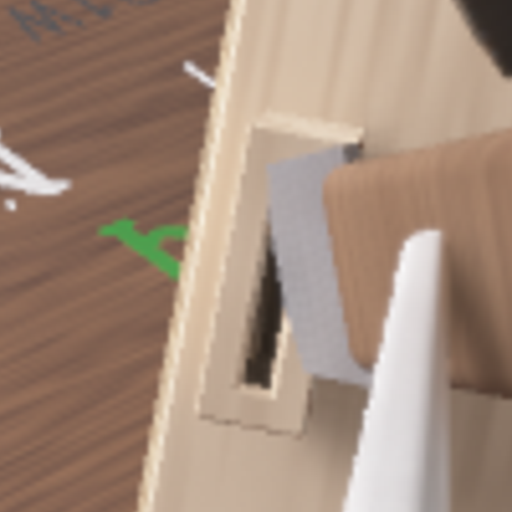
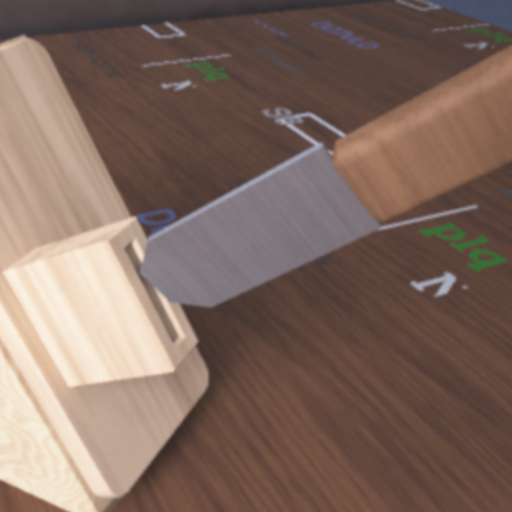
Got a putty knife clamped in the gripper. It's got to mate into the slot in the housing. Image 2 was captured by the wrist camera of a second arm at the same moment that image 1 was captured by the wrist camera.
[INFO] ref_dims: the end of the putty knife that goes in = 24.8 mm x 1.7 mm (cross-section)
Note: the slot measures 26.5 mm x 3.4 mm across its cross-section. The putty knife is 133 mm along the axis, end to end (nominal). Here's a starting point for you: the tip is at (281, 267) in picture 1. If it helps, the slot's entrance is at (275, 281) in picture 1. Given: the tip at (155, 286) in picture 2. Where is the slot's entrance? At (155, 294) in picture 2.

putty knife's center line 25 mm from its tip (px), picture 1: (319, 267)
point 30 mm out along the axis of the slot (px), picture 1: (259, 310)
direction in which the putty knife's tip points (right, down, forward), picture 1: [-0.26, -0.01, 0.97]
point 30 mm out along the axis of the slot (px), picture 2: (258, 270)
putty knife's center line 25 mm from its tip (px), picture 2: (239, 243)
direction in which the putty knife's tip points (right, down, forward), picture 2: [-0.79, 0.39, 0.48]
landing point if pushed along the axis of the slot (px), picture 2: (153, 286)
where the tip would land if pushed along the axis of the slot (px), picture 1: (281, 267)

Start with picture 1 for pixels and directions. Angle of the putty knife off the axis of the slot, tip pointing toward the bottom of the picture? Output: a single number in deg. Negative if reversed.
6

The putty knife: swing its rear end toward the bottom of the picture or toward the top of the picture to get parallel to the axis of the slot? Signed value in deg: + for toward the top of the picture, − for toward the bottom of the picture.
-6

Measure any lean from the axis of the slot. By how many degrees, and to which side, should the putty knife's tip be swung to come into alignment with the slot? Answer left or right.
13 degrees, right

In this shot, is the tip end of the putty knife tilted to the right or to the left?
It's tilted to the left.

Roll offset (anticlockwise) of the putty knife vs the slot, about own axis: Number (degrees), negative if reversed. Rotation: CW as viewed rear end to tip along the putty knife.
21

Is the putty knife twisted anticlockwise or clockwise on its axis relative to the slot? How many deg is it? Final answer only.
21° anticlockwise

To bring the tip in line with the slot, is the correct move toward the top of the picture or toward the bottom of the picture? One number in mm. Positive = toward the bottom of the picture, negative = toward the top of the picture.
2

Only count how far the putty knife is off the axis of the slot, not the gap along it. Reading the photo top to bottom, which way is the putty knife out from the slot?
Toward the top

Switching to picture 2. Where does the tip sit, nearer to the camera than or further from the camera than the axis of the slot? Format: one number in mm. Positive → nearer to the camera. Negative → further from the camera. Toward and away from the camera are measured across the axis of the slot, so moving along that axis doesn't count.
0

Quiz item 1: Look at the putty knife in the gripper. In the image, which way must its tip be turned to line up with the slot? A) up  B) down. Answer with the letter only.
A

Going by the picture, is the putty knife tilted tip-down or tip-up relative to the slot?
tip-down
